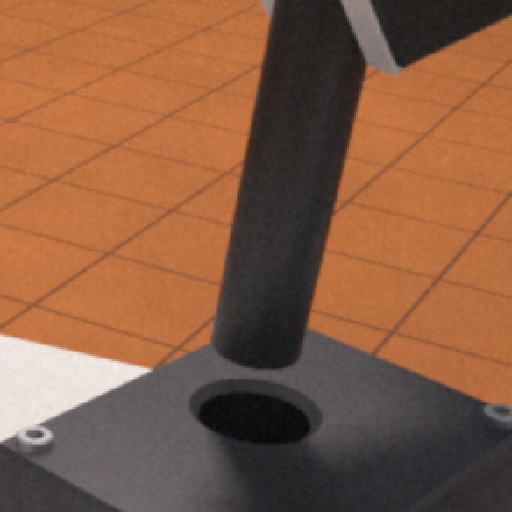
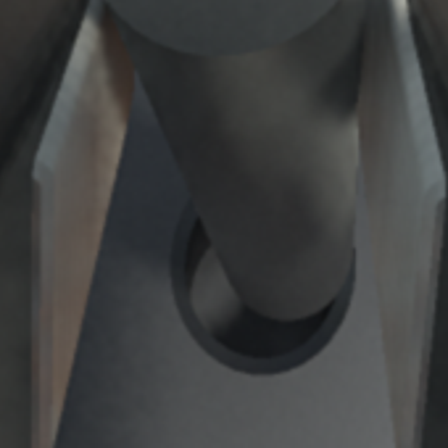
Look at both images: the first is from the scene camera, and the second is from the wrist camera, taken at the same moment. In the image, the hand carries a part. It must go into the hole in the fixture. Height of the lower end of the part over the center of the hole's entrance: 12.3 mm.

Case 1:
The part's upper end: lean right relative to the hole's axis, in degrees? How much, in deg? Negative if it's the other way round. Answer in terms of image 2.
-5
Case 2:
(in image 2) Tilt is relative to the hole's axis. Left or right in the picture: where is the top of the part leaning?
Left
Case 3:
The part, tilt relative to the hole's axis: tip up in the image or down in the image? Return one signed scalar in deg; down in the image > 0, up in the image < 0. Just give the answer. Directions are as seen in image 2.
0
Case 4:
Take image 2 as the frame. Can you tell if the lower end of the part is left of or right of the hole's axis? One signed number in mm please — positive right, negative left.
2.4
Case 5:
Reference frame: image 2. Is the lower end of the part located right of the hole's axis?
yes
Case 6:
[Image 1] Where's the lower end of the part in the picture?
(255, 345)
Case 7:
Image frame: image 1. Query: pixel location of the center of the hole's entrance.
(255, 410)
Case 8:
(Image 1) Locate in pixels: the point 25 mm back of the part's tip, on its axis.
(281, 222)
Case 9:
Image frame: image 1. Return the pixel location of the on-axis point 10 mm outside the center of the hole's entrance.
(262, 362)
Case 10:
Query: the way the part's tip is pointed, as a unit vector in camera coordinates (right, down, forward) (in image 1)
[-0.11, 0.82, 0.56]
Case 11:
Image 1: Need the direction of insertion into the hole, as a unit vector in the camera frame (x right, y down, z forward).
[-0.06, 0.87, 0.49]
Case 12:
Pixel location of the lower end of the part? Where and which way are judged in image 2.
(286, 237)
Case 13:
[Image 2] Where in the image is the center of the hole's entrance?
(263, 258)
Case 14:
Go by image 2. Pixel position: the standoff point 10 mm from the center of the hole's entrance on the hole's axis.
(266, 241)
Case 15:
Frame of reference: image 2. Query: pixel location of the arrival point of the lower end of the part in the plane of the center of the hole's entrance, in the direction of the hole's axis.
(281, 258)
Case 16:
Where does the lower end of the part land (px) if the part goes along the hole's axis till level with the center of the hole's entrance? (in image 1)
(247, 404)
